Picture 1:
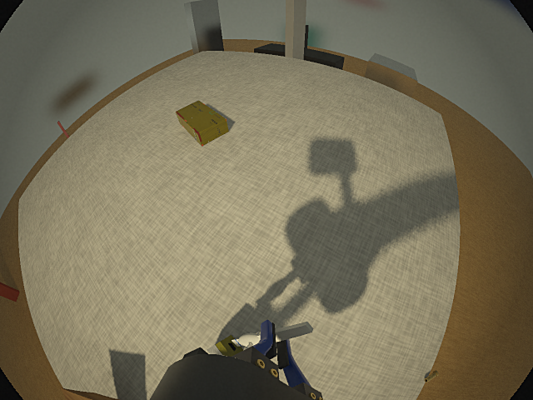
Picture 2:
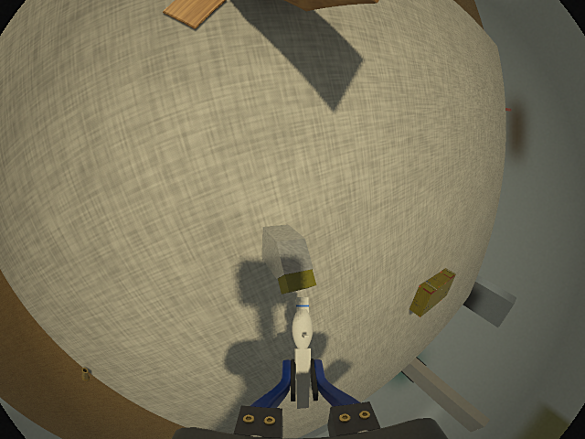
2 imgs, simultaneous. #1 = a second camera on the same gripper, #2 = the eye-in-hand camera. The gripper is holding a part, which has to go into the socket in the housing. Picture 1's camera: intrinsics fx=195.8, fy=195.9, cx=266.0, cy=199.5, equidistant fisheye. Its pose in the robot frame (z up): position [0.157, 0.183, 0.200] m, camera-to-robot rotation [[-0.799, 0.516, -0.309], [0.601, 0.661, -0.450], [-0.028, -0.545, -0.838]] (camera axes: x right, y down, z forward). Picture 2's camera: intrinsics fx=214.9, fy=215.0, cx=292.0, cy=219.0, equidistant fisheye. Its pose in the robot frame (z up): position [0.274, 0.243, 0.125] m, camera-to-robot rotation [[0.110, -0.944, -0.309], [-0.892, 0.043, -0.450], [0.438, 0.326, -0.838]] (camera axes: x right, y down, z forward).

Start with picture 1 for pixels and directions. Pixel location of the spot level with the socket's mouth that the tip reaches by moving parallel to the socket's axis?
(232, 344)

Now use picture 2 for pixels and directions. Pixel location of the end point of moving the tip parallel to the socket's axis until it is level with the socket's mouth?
(300, 289)

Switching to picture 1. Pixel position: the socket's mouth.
(232, 346)

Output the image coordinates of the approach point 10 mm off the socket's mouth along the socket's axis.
(238, 343)

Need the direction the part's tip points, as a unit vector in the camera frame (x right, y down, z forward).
[-0.69, 0.57, 0.45]

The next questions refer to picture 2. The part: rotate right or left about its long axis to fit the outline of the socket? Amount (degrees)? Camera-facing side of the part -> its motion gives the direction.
Can't tell exactly from this view: somewhere between 7° left and 24° right. A closer look or another angle would help.

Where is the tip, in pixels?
(302, 297)

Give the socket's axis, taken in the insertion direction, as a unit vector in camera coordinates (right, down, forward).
[-0.24, -0.90, 0.35]

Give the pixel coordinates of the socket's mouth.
(298, 290)

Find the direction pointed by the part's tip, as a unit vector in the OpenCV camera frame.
[0.00, -0.89, 0.45]

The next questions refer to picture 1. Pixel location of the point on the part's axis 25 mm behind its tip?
(256, 339)

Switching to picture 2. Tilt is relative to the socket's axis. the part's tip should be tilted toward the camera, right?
yes

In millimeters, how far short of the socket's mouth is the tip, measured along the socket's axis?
5 mm

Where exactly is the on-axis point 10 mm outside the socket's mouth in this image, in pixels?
(303, 306)

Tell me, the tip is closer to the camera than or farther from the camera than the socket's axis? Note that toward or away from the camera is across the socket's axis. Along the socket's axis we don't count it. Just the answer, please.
farther

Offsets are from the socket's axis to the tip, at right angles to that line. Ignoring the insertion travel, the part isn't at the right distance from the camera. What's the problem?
It's too far from the camera.

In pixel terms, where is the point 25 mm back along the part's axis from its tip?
(302, 339)

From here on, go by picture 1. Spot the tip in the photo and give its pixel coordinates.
(235, 342)

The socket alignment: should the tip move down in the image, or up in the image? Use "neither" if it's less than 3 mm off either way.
neither

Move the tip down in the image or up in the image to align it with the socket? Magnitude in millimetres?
2 mm down
